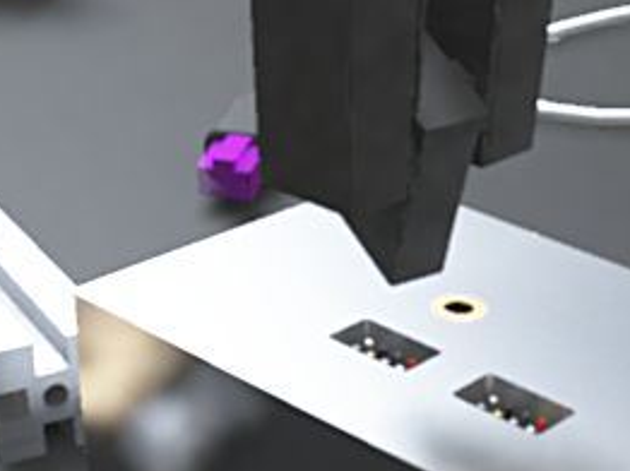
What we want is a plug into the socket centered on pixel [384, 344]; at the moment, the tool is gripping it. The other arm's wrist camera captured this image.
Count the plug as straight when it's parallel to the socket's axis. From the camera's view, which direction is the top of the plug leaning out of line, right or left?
Right

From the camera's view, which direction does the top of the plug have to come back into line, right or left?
Left

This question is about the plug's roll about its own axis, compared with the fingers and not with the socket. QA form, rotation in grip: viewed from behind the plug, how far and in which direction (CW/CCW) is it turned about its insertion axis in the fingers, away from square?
16° CW

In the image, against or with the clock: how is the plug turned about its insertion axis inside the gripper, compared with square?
with the clock

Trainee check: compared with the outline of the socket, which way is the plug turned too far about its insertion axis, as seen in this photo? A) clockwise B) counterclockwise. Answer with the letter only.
A

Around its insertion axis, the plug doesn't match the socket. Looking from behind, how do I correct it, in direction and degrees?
Counter-clockwise by 18°

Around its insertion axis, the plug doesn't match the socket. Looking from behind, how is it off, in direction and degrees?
Clockwise by 18°

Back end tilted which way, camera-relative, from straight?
Toward the camera.

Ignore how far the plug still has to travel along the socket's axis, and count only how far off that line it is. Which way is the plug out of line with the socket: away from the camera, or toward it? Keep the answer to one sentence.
It is out of line toward the camera.

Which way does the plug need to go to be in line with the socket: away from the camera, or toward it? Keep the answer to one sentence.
It needs to go away from the camera.
